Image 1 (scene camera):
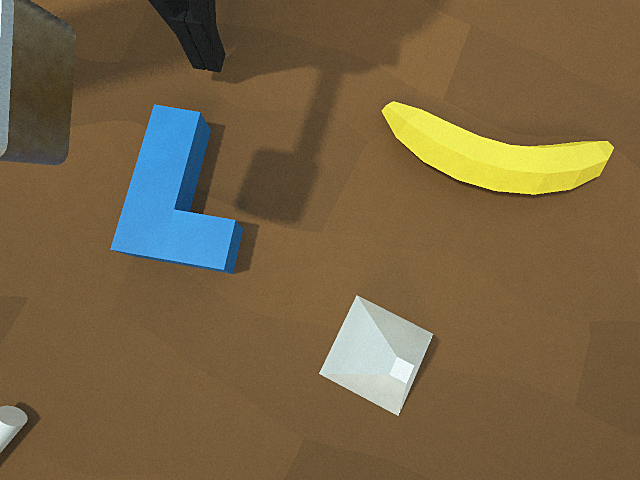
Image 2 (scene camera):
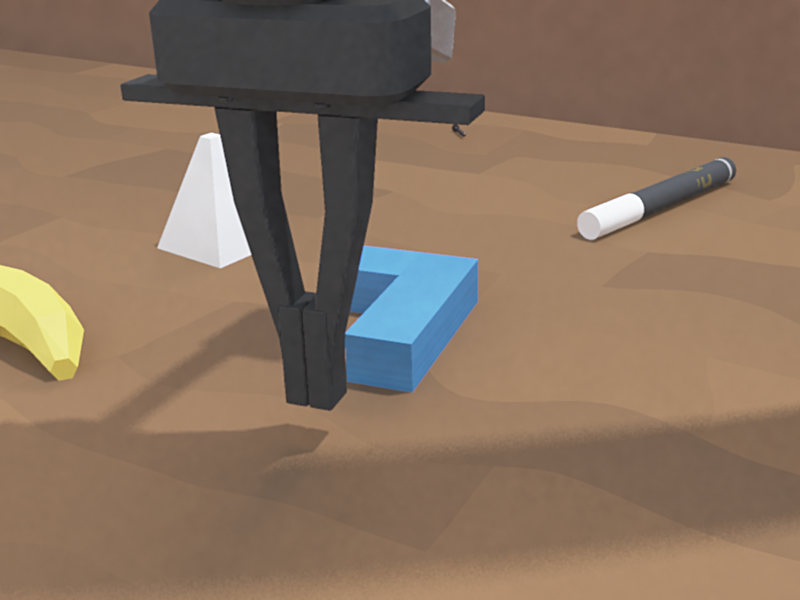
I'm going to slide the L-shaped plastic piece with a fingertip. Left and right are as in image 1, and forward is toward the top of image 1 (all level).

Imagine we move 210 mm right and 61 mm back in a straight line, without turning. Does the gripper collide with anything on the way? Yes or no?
Yes
